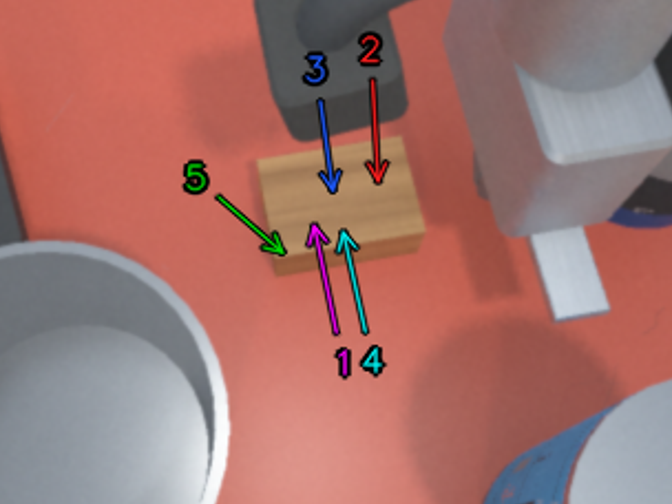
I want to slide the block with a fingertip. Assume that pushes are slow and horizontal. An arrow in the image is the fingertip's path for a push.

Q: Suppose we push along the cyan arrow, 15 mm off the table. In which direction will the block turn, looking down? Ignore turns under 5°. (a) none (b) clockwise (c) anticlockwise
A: a
